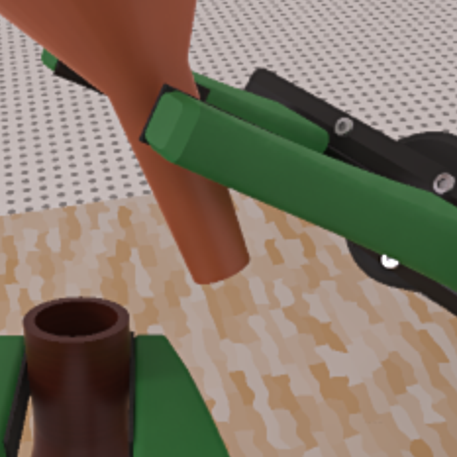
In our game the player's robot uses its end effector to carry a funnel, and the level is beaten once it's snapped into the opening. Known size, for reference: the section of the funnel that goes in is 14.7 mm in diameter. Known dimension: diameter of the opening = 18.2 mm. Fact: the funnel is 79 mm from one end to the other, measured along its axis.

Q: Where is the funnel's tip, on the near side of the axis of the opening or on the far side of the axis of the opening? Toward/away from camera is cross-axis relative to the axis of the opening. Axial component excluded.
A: Near side
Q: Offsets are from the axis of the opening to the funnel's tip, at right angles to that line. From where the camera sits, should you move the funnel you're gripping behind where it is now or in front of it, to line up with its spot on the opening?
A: Behind
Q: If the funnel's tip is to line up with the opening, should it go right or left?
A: Left
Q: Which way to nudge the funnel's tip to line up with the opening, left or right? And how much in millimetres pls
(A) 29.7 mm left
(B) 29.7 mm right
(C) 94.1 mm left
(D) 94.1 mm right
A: A
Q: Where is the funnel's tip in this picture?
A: (221, 268)
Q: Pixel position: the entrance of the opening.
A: (76, 317)
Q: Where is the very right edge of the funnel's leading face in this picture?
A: (249, 257)
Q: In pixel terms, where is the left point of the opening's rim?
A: (34, 317)
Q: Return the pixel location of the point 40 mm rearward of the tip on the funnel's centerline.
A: (139, 56)
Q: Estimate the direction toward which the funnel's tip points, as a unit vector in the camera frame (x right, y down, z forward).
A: [0.38, 0.81, 0.45]
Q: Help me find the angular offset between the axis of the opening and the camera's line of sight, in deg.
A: 65°
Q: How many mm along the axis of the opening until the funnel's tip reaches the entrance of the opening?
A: 14.8 mm
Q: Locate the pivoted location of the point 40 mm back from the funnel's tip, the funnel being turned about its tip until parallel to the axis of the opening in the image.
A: (235, 35)
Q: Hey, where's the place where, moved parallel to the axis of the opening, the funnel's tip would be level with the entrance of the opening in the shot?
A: (217, 337)
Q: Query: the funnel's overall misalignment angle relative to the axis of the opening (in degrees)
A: 23°
